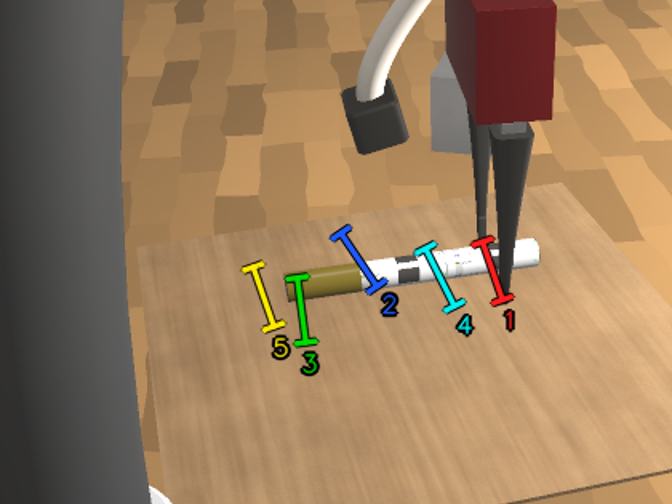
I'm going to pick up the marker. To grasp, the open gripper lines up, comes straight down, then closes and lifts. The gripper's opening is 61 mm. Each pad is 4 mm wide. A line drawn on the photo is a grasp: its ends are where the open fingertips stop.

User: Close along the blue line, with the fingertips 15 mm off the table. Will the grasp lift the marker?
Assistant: No.
